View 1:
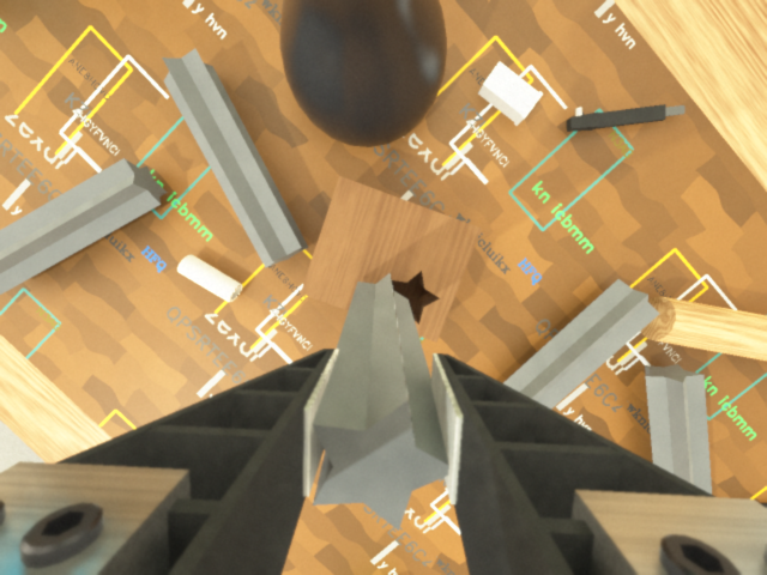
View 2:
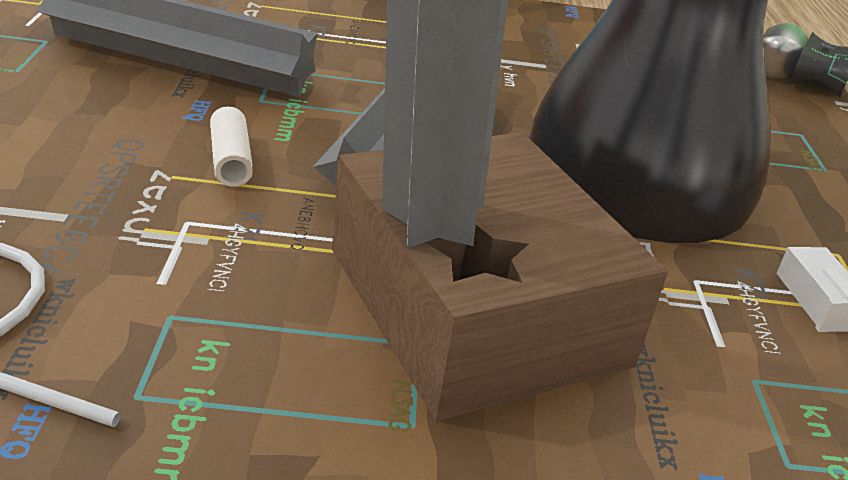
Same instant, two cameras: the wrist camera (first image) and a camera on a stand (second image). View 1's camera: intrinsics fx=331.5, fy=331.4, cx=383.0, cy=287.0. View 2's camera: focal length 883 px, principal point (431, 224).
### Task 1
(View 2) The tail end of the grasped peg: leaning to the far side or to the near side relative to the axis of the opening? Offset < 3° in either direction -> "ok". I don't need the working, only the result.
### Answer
near side
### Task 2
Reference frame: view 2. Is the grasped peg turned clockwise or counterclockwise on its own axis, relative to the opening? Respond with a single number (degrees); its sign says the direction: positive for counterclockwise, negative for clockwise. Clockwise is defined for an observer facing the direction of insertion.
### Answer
-1
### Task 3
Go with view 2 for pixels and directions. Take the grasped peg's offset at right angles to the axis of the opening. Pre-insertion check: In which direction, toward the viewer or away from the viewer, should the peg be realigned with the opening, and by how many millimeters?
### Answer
Toward the viewer, 10 mm
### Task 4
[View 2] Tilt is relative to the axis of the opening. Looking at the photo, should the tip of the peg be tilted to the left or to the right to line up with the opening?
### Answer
To the left.
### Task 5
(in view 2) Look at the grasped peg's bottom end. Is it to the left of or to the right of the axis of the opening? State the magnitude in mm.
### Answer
left, 13 mm
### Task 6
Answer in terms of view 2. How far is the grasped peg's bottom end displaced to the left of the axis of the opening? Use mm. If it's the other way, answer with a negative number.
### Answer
13
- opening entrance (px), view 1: (411, 297)
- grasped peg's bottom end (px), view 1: (380, 298)
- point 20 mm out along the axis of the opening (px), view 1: (414, 303)
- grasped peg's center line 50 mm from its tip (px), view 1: (379, 334)
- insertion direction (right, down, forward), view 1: [0.02, -0.12, 0.99]
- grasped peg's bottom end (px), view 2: (435, 218)
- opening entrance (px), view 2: (479, 253)
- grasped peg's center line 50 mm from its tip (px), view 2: (447, 48)
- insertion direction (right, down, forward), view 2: [-0.12, 0.82, 0.56]
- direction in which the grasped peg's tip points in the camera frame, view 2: [-0.06, 0.77, 0.64]
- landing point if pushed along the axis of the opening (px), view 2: (434, 223)
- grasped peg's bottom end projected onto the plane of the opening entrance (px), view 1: (380, 297)
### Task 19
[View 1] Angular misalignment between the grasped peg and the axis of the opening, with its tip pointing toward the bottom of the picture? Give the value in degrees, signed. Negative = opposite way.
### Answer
-7
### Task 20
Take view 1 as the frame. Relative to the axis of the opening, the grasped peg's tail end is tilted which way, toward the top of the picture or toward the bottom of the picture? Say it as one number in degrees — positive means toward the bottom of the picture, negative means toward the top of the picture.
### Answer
7
